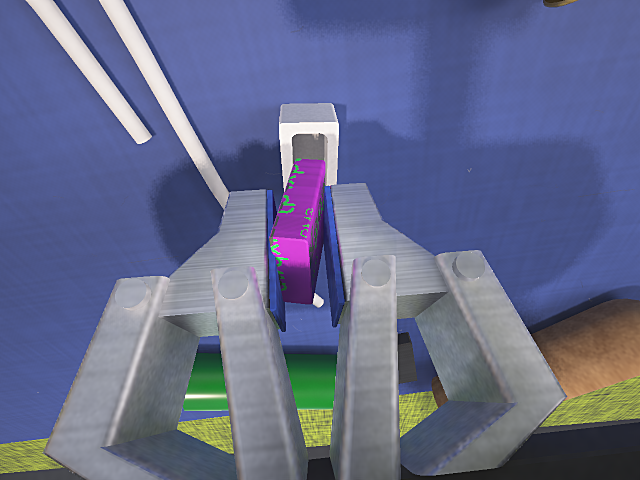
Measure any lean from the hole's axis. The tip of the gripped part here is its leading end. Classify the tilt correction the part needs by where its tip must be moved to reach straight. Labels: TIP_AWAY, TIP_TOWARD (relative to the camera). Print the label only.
TIP_AWAY
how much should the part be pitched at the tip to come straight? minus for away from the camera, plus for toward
-7°
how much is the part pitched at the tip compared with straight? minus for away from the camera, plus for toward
+7°
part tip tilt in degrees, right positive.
12
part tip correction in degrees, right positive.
-12
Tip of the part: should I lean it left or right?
Left.
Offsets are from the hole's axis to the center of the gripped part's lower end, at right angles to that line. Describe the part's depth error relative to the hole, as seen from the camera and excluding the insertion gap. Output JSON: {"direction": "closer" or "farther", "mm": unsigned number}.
{"direction": "closer", "mm": 2}
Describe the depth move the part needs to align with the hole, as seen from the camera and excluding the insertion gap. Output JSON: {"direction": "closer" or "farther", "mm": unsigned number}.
{"direction": "farther", "mm": 2}
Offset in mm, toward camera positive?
2 mm
